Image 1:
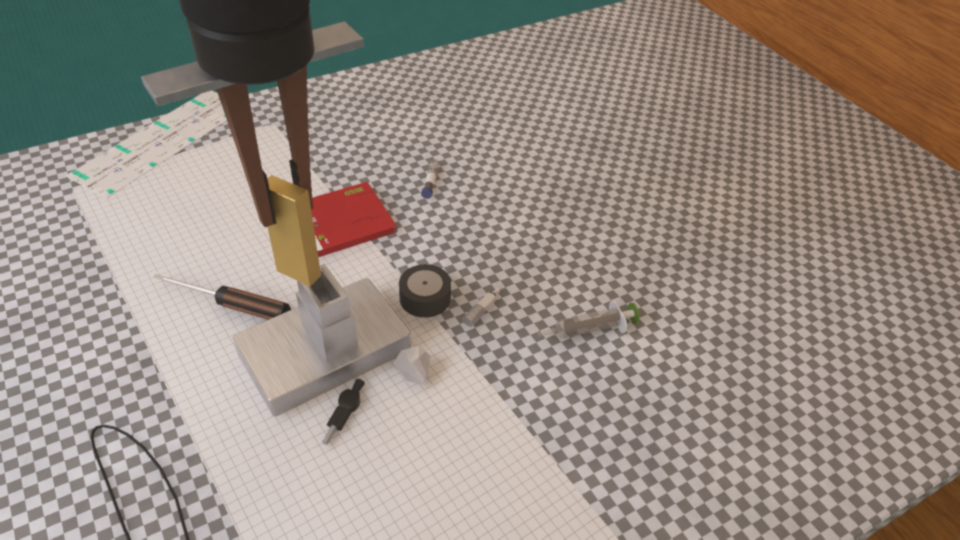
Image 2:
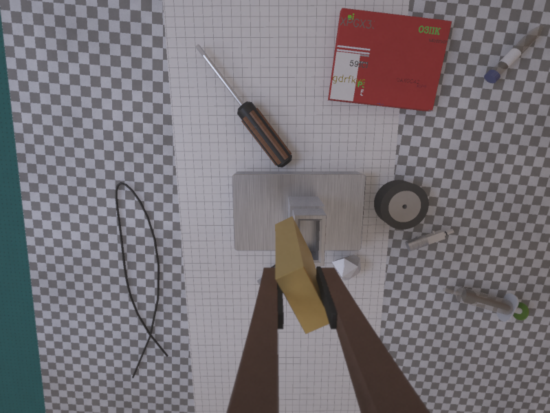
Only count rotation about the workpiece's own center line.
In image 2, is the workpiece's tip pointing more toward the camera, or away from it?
away
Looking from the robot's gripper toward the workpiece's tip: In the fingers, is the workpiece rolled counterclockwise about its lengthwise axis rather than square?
yes
